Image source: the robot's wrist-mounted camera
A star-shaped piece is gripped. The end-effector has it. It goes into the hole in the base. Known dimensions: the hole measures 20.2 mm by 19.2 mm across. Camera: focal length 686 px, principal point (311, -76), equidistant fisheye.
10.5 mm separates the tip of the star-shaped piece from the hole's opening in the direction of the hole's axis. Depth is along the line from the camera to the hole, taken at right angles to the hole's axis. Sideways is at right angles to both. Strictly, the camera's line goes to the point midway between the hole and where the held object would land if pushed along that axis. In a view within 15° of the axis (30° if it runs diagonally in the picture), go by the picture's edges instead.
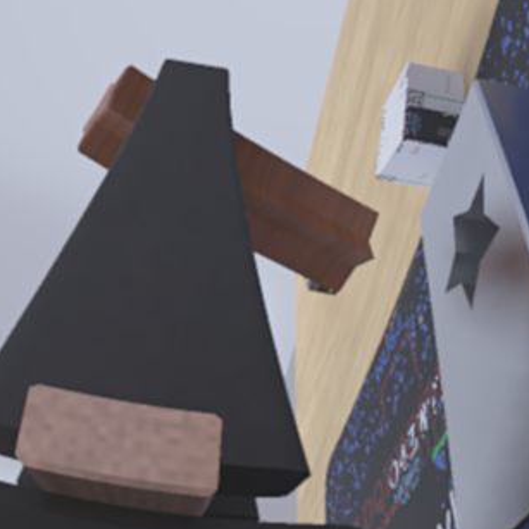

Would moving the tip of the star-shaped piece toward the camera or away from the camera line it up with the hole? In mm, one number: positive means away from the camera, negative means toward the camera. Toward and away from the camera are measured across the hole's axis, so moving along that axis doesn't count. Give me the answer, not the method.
-29.1
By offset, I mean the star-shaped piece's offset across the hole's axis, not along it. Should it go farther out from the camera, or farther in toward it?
Farther in toward the camera, 29.1 mm.
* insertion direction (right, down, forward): [0.97, 0.24, 0.02]
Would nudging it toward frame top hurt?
No
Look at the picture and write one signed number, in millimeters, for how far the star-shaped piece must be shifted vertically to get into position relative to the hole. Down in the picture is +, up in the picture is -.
-4.1 mm
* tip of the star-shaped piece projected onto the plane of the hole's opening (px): (410, 260)
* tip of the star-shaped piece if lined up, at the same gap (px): (397, 233)
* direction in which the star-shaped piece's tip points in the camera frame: [0.80, 0.57, 0.20]
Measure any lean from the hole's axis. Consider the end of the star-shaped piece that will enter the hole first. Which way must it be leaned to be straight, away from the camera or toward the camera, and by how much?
Toward the camera, 19.1°
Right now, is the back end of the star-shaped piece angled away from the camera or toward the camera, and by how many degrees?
Toward the camera, 19.1 degrees
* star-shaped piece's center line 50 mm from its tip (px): (104, 108)
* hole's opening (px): (469, 244)
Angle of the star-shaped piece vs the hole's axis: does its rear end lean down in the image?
no
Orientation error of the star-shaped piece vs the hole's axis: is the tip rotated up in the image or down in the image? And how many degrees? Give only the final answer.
down, 15.0°
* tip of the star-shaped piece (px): (353, 251)
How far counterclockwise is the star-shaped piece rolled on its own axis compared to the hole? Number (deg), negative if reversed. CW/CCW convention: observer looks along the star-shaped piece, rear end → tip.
-14.5
